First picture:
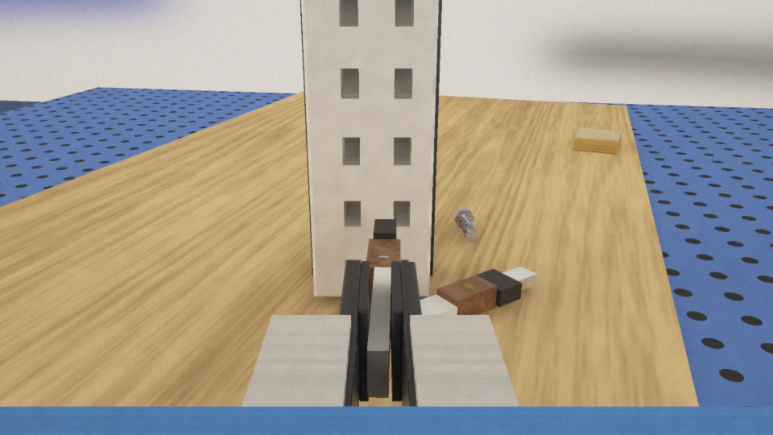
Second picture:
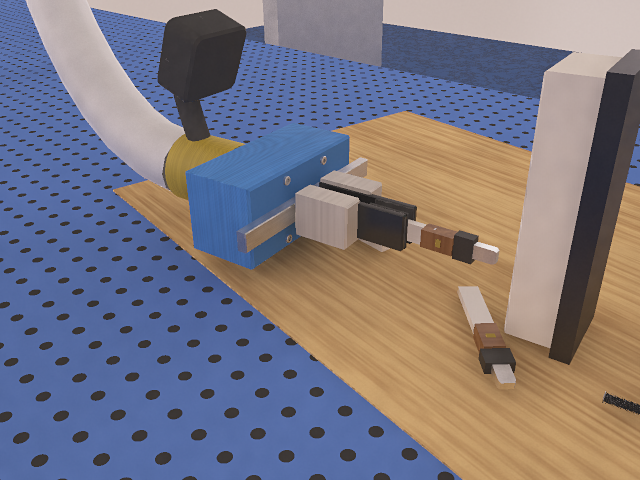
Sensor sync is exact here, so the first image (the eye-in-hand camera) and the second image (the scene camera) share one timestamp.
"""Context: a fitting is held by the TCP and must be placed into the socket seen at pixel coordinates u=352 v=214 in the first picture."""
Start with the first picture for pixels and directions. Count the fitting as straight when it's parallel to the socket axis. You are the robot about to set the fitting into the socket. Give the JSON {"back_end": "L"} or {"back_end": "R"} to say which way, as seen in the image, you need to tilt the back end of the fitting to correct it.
{"back_end": "R"}
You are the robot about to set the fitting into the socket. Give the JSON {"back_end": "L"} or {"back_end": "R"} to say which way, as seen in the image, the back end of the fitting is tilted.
{"back_end": "L"}
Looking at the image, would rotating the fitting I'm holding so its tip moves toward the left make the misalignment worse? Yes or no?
No
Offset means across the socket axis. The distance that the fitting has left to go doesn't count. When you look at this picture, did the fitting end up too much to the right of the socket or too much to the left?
right
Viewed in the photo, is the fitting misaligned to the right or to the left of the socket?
Right
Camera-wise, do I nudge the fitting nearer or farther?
farther
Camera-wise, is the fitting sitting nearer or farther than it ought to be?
nearer
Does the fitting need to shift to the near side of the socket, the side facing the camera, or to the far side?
far
